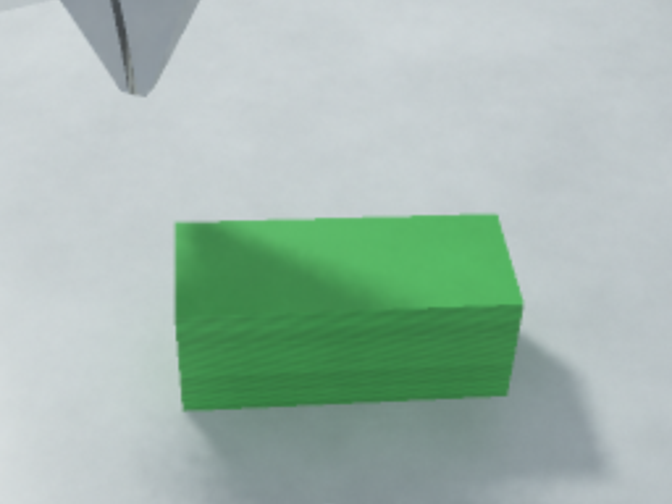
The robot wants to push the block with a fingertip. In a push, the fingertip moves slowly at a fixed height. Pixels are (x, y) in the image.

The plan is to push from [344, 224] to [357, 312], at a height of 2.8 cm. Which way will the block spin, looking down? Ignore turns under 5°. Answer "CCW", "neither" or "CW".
CW
